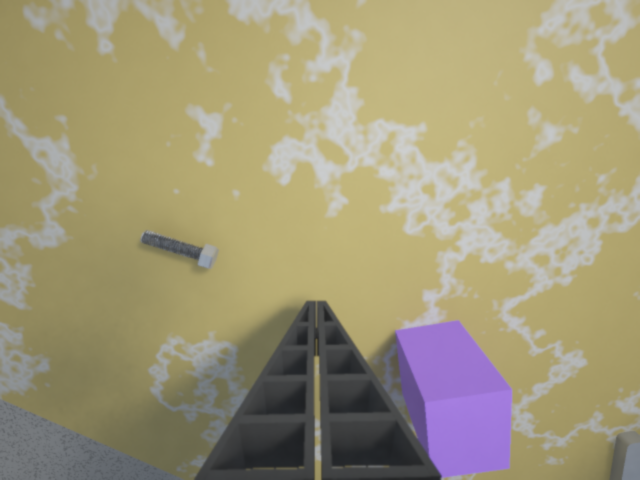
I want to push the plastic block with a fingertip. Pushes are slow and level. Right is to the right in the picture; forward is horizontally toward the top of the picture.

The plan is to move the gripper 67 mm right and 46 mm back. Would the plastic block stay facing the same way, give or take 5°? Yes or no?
No

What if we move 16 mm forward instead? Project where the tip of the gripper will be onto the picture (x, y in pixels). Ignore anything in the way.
[316, 283]
